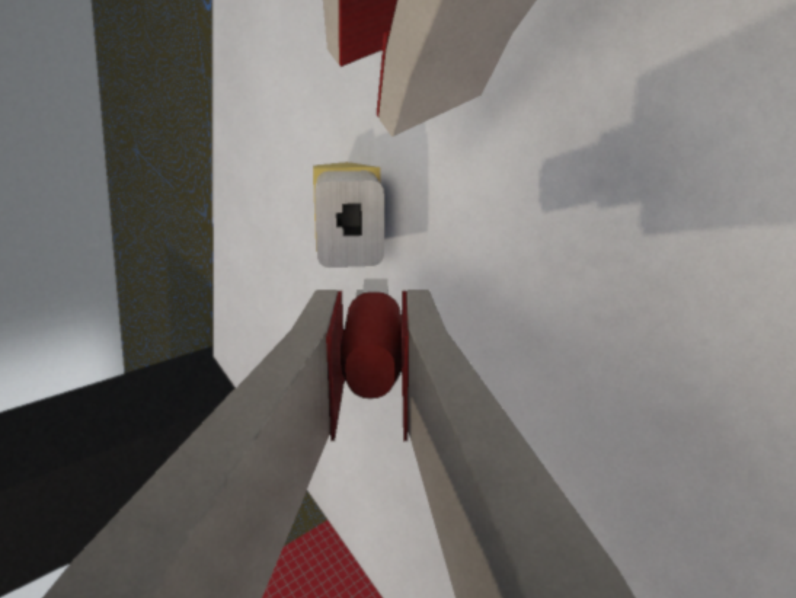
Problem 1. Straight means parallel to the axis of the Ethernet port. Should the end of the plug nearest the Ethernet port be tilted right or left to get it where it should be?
left
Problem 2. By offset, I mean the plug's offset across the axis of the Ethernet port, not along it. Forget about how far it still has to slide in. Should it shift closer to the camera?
Yes
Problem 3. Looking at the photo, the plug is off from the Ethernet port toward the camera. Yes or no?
No
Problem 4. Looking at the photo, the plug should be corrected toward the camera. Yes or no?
Yes
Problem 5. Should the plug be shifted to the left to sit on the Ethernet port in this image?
Yes
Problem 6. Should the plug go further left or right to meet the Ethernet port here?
left
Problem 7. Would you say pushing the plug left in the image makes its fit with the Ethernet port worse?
No
